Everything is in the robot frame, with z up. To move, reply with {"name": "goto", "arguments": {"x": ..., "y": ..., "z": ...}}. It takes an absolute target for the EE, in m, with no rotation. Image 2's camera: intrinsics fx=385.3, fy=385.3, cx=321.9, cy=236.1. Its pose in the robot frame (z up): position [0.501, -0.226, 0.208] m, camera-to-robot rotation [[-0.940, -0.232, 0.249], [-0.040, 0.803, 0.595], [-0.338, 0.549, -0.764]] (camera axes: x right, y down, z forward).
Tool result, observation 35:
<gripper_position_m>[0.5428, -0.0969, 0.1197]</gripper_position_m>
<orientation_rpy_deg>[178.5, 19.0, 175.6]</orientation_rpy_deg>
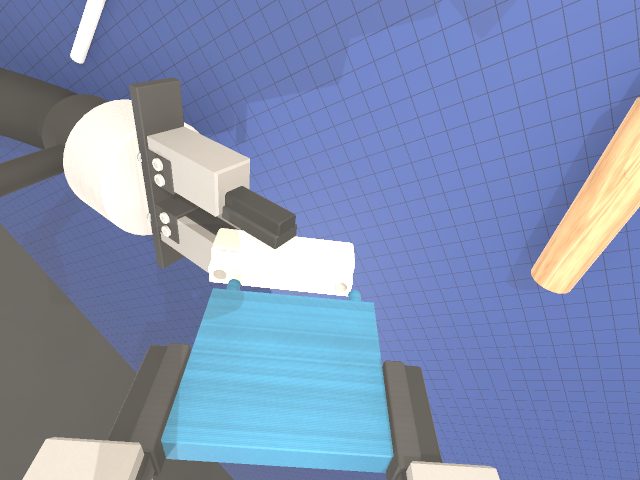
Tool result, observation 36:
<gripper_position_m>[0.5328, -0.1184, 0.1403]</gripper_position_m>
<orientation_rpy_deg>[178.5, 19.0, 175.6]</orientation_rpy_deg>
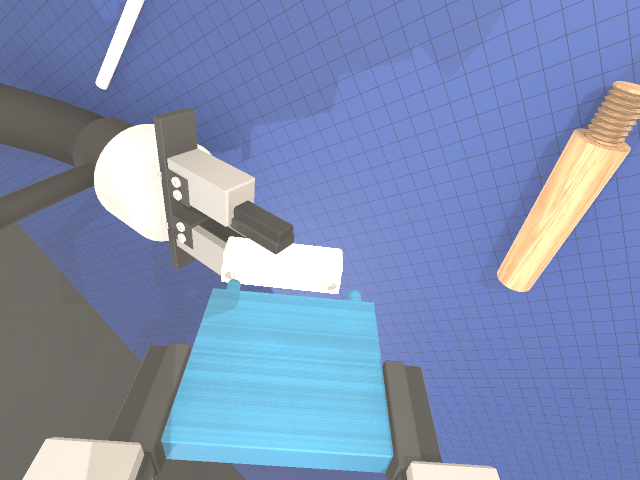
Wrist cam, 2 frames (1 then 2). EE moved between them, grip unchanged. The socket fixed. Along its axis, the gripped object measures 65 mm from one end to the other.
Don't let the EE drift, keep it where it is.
{"name": "goto", "arguments": {"x": 0.5328, "y": -0.1184, "z": 0.1403}}
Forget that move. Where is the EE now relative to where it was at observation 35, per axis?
[-0.0100, -0.0215, 0.0206]
